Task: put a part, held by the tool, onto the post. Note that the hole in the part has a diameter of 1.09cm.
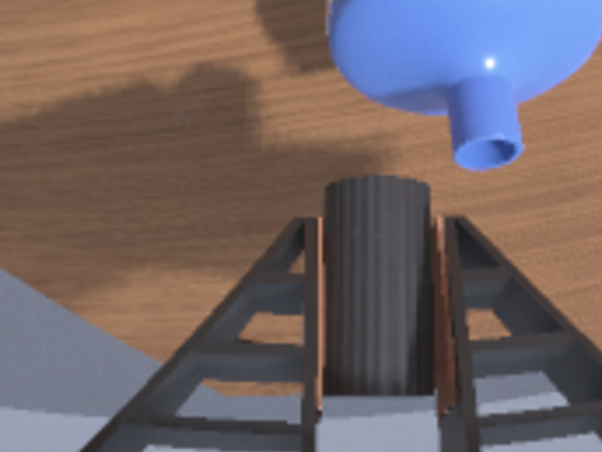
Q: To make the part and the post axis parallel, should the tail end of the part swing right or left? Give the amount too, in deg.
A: right, 3°
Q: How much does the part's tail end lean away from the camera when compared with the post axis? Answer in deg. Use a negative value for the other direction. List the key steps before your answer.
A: If it were straight, the part would be seen about 64° from end-on
It's seen about 74° from end-on
Its tail end leans 74 - 64 = 10° away from the camera, so its leading end points towards the camera
Final answer: +10
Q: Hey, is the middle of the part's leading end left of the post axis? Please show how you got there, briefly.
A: Leading end at (377, 190), post at (488, 154)
Gap along the axis ≈ 2.5 mm
Pushed straight on, it lands at (376, 175)
Its miss has a component of 113.6 px left
Scale that way ≈ 6.74 px/mm
Offset = 113.6 / 6.74 = 16.9 mm
Final answer: yes
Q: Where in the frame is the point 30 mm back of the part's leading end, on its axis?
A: (376, 387)
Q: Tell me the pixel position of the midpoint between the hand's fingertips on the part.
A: (376, 233)
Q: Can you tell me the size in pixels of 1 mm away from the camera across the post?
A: 3.1
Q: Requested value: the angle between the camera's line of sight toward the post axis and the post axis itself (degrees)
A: 62°
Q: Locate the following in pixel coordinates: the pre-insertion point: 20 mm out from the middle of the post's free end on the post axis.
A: (504, 279)
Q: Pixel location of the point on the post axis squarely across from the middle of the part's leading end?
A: (490, 168)
